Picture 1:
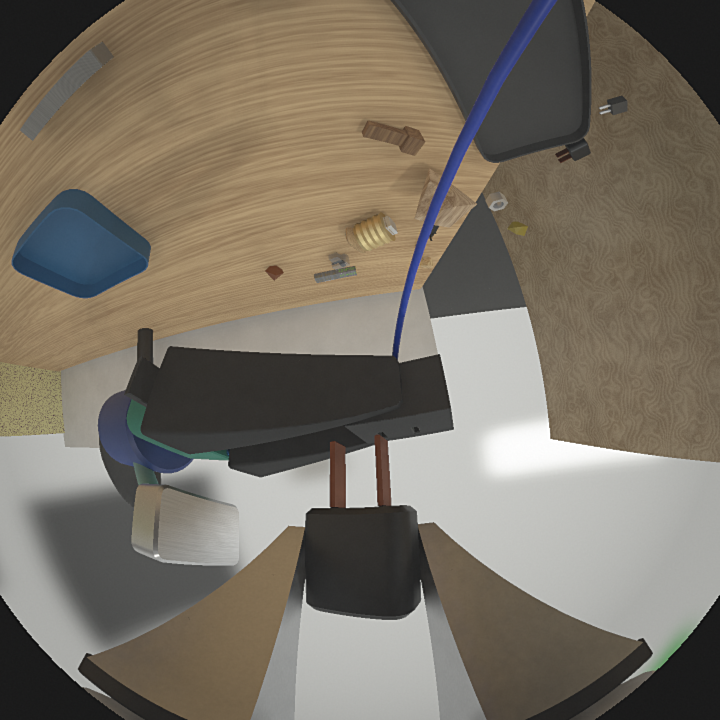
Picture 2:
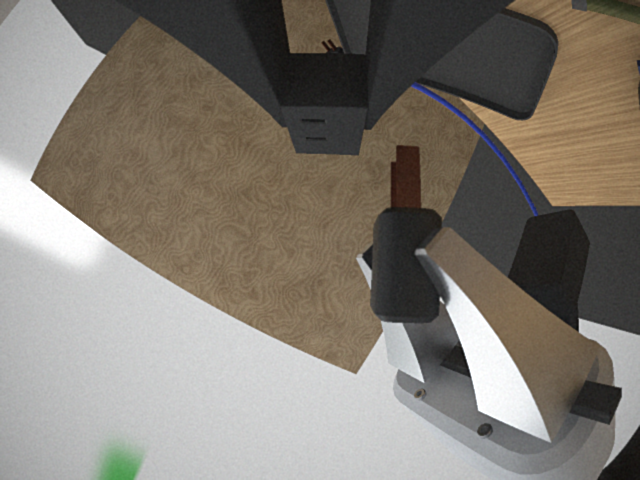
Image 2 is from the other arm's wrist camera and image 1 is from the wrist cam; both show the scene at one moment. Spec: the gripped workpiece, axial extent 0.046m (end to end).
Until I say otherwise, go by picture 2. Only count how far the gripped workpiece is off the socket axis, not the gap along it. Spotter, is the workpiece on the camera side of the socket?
Yes
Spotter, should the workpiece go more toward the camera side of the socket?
No
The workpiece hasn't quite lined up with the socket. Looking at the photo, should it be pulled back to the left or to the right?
It should be pulled back to the left.
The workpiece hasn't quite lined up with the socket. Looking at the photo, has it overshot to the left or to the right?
It has overshot to the right.
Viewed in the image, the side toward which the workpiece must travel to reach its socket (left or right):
Left
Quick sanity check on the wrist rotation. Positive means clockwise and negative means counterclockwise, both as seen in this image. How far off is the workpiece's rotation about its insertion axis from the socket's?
-3°
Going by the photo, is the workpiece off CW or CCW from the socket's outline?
It's off 3° CCW.
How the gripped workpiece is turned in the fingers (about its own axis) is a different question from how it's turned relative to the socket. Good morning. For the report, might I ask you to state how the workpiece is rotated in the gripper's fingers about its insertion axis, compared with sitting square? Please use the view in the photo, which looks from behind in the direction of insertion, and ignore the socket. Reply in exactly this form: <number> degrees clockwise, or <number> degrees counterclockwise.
24 degrees counterclockwise
